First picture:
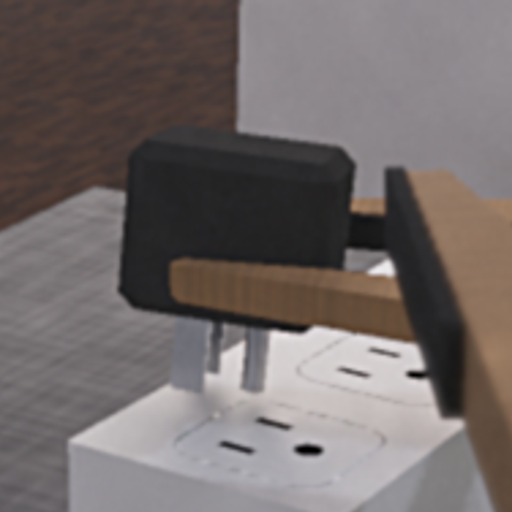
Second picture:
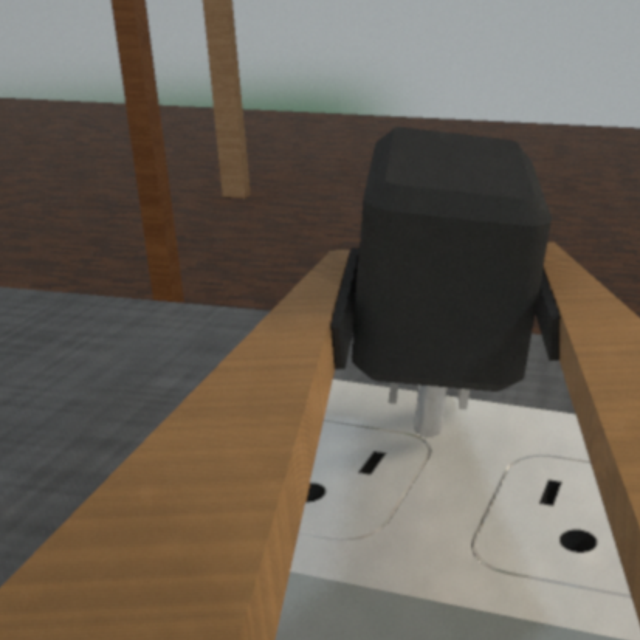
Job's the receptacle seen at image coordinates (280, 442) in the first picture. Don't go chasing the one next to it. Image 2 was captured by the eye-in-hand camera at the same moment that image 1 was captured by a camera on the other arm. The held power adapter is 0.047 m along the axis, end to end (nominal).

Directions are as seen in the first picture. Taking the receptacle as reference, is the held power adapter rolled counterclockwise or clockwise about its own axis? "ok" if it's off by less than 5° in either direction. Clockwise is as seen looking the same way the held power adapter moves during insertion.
counterclockwise
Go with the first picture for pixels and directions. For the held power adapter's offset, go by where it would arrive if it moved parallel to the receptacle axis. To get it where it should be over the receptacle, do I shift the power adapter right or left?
right
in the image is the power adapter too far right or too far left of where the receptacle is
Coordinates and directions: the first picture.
too far left
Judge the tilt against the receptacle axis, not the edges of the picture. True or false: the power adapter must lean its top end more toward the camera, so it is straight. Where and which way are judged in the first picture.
True
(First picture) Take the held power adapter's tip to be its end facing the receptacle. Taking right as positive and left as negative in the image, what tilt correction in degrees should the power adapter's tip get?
4.2°
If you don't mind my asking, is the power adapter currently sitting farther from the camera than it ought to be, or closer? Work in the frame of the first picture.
farther
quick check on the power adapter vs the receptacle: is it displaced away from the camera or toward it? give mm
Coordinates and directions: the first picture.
away from the camera, 19.6 mm
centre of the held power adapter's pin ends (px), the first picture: (221, 385)
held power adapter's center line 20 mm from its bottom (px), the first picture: (232, 283)
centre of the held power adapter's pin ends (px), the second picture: (427, 413)
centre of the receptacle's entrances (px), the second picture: (324, 472)
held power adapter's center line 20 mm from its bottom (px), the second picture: (439, 312)
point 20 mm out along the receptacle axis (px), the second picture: (316, 362)
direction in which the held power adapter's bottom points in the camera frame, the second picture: [-0.13, 0.89, 0.43]
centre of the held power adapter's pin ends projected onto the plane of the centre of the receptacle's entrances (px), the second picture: (427, 425)
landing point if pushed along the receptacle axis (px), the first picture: (221, 397)
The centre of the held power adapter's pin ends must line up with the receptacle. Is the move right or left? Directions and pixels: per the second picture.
left
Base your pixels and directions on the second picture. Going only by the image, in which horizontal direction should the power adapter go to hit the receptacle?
Leftward
